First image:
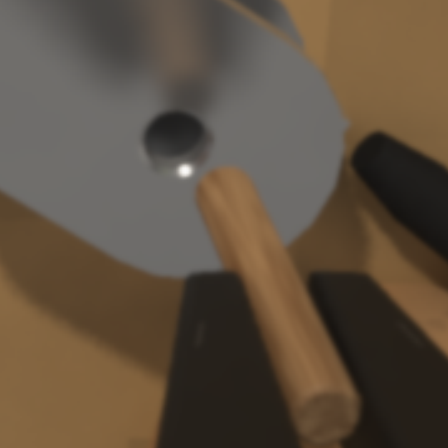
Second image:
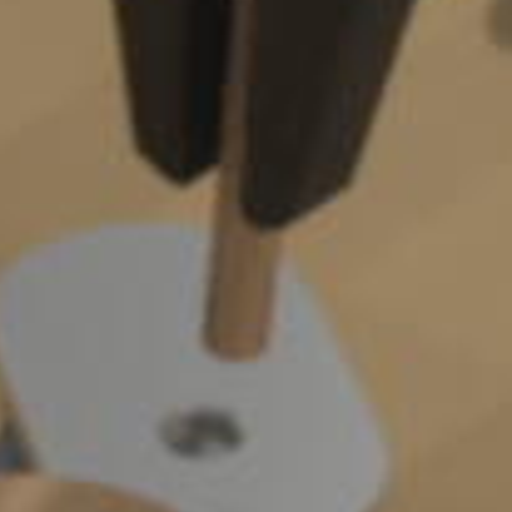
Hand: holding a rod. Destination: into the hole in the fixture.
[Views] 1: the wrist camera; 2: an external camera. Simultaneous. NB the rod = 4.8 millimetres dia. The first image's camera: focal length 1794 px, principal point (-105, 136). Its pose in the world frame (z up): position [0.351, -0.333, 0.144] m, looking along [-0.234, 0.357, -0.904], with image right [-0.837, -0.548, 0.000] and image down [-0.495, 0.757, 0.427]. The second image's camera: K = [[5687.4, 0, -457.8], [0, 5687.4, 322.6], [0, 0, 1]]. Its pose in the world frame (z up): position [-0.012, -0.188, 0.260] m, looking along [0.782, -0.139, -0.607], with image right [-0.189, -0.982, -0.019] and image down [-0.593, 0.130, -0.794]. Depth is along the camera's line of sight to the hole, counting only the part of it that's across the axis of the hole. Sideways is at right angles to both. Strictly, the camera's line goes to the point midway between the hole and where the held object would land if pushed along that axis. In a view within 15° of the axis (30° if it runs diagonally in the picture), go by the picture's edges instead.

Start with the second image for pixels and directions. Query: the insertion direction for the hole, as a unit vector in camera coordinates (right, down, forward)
[0.02, 0.79, 0.61]

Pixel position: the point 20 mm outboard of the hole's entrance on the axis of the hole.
(214, 207)

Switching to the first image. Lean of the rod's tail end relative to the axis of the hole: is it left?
No

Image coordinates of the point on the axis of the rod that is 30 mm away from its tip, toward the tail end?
(317, 397)

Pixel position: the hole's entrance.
(175, 142)

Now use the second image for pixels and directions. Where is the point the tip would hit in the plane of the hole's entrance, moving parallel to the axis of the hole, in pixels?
(227, 446)

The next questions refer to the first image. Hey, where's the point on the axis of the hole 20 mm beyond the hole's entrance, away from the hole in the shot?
(212, 255)

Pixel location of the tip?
(223, 190)

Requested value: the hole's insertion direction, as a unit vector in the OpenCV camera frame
[0.00, -0.43, 0.90]

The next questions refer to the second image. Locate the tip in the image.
(234, 345)

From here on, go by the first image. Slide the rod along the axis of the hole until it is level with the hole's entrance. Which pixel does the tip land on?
(205, 142)

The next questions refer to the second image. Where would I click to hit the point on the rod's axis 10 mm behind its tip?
(246, 234)

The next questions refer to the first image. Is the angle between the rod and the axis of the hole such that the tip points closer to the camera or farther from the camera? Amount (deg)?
Closer, 1°

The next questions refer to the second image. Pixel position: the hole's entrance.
(199, 431)

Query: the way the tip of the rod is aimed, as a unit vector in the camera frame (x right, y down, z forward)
[-0.01, 0.77, 0.64]

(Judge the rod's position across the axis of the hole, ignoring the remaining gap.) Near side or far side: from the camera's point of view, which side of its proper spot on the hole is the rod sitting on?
Near side

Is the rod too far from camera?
No

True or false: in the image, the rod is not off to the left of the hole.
True

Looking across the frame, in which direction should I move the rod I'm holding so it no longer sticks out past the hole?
To the left.
